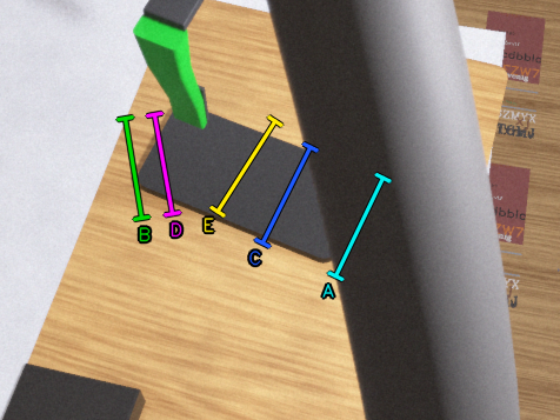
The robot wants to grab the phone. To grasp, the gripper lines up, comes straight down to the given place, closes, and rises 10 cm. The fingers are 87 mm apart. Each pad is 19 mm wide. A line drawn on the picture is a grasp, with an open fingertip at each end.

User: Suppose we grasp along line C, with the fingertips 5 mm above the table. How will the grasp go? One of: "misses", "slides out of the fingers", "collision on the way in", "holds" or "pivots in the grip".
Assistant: holds
